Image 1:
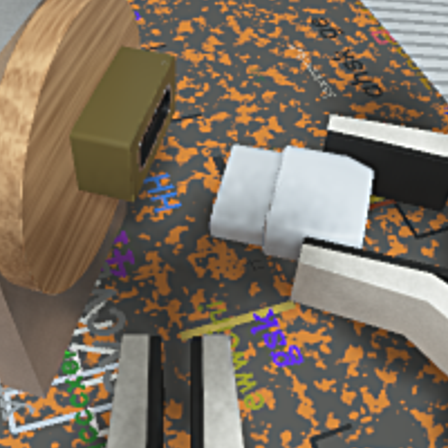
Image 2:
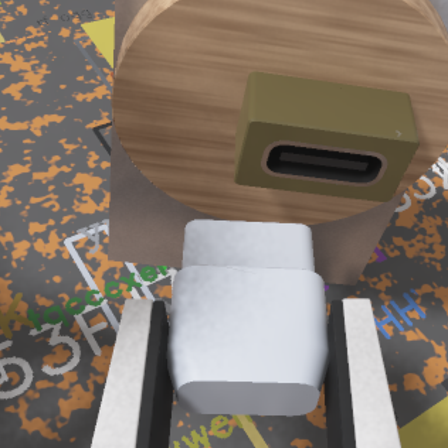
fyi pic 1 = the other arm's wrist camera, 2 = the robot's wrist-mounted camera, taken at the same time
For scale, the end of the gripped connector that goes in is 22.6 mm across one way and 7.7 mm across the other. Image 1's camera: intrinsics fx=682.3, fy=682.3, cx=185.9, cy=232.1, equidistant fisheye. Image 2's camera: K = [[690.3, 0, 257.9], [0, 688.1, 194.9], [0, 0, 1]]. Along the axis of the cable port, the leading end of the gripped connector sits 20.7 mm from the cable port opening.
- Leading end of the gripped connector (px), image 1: [222, 188]
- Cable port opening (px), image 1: [155, 126]
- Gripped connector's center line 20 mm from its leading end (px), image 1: [312, 205]
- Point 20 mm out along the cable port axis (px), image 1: [236, 143]
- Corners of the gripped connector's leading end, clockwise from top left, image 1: [234, 139], [234, 160], [210, 240], [208, 220]
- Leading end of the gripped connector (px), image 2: [248, 234]
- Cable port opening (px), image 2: [324, 164]
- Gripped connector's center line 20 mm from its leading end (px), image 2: [248, 330]
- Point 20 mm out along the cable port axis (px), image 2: [330, 243]
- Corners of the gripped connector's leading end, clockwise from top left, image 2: [185, 217], [313, 223], [307, 250], [185, 245]
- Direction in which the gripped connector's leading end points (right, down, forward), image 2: [-0.01, -0.73, 0.68]
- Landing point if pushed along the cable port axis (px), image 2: [249, 151]
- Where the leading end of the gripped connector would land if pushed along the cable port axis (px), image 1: [133, 169]
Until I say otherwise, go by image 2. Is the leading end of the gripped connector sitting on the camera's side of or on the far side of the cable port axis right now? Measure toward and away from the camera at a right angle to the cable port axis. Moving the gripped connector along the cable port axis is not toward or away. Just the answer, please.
Camera's side
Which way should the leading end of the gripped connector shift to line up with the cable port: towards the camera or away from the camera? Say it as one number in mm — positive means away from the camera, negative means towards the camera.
5
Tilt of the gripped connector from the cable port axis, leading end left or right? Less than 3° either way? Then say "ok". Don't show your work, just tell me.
ok
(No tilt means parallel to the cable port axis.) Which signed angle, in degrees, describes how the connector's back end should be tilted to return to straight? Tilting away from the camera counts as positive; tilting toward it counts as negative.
+3°
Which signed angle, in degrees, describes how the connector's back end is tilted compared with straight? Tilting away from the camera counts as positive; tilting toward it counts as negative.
-3°
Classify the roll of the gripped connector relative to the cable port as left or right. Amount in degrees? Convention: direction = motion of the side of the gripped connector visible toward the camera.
6° left
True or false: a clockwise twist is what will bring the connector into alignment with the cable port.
True
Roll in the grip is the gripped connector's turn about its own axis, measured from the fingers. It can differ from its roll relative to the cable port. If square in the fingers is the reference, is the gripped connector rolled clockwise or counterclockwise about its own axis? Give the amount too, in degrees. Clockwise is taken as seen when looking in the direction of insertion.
4° clockwise
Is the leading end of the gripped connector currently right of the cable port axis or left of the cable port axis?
Left
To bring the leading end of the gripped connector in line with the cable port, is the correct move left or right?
Right
